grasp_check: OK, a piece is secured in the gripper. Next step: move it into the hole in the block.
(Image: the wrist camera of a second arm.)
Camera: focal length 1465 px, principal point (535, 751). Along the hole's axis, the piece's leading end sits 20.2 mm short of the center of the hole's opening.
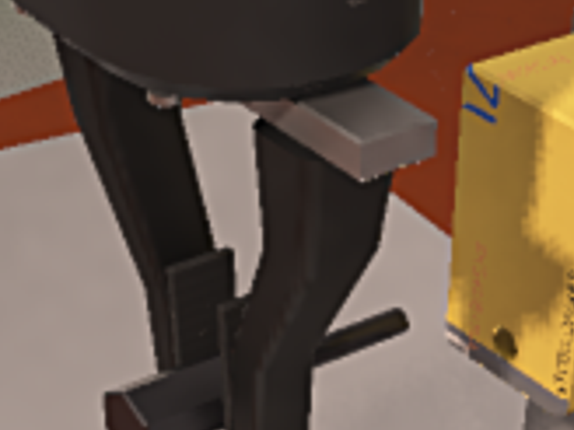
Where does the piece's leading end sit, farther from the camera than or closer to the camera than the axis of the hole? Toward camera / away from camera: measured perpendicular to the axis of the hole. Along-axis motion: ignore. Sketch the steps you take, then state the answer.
Tip at (399, 320), hole at (504, 344)
Gap along the axis ≈ 20.2 mm
Pushed straight in, it lands at (473, 289)
Its miss has a component of 8.6 px farther from the camera
Scale that way ≈ 2.94 px/mm
Offset = 8.6 / 2.94 = 2.9 mm
=> Farther

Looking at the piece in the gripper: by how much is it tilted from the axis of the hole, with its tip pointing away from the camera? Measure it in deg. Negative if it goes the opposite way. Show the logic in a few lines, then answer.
Tip at (399, 320)
50 mm back along its center line: (201, 397)
If it were straight, that would be at (193, 406)
The difference has a component of 10.6 px closer to the camera
At about 2.47 px/mm, that's 10.6 / 2.47 = 4.3 mm
Its back end leans asin(4.3 / 50) = 5° that way, so its tip points farther from the camera
=> 5
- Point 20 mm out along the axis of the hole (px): (433, 376)
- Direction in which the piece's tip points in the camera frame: [0.66, -0.45, 0.60]
